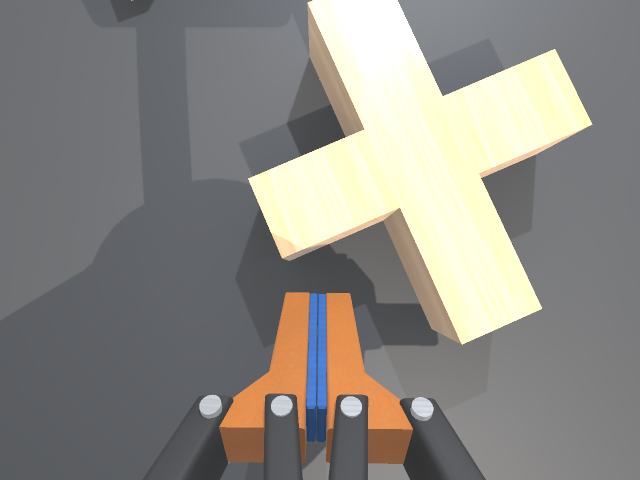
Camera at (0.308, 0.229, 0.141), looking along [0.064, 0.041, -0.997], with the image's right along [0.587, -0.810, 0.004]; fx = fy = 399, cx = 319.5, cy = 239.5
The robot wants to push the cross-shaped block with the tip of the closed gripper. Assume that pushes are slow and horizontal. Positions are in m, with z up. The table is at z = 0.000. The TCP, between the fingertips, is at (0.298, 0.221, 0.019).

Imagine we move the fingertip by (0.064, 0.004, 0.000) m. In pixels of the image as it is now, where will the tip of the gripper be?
(426, 137)

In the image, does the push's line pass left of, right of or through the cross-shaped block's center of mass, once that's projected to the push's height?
Through it

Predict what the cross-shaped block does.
It slides along with almost no turn.
